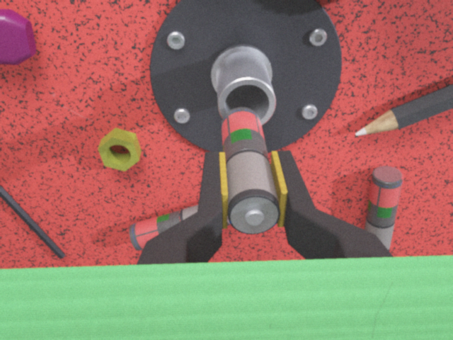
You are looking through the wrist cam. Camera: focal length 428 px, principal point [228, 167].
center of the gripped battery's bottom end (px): [240, 124]
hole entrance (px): [247, 105]
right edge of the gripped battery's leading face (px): [260, 120]
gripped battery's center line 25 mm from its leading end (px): [246, 163]
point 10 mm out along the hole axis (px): [249, 118]
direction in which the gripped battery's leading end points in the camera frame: [-0.05, -0.58, 0.81]
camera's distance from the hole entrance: 15.6 cm
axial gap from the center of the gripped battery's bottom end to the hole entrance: 2 mm
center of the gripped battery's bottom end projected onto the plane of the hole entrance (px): [240, 120]

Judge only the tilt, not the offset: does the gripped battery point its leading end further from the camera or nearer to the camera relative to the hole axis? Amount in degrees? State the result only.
0°

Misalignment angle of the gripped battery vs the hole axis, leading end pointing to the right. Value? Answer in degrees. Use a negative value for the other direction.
0

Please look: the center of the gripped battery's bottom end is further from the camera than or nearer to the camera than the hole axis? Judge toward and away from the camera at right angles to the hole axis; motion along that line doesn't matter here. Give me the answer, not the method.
further

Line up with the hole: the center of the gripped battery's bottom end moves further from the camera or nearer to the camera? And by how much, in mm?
6 mm nearer
